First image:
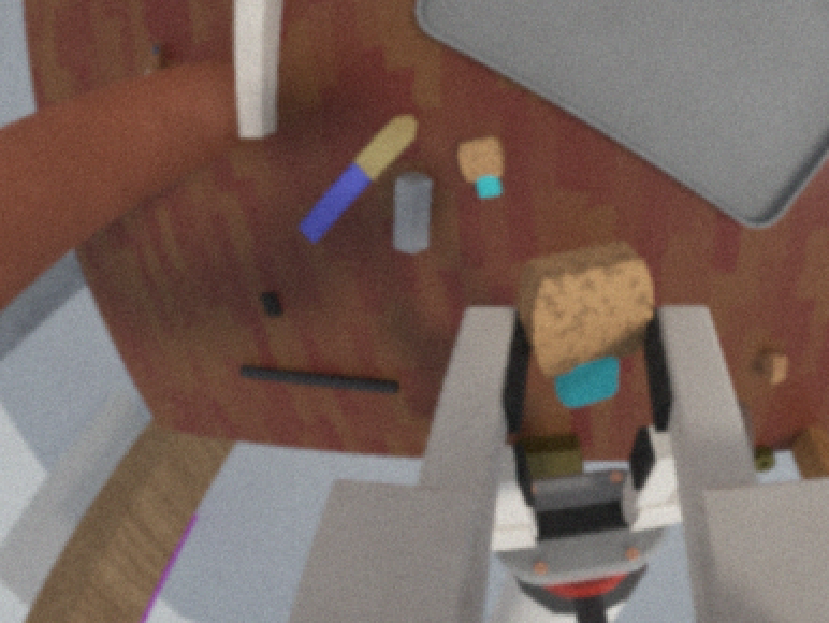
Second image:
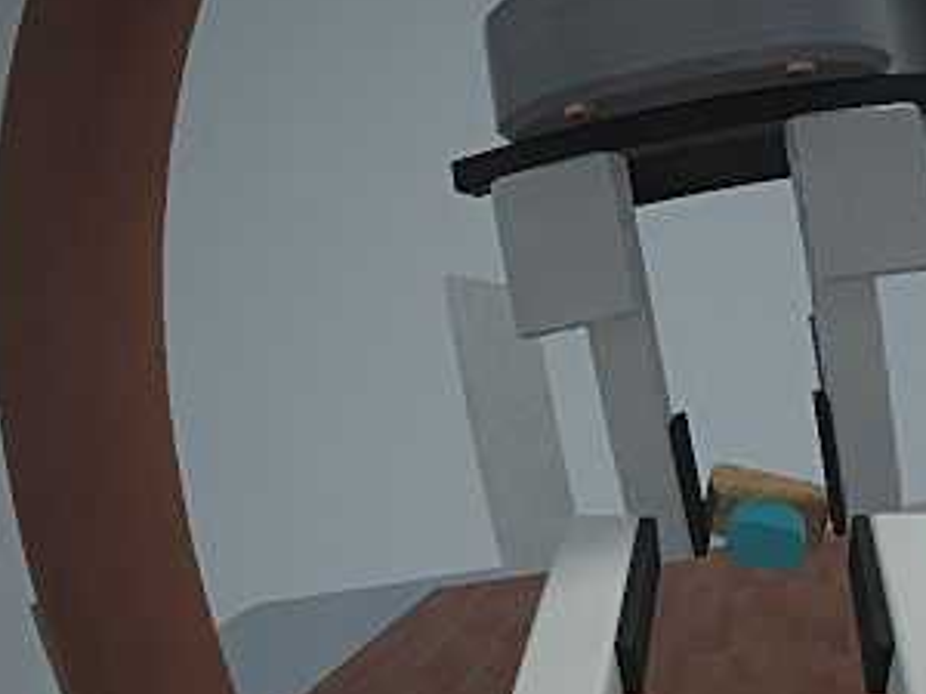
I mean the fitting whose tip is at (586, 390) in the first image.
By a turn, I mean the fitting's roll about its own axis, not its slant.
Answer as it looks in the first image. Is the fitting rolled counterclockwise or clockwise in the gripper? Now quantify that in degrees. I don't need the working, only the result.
22° counterclockwise
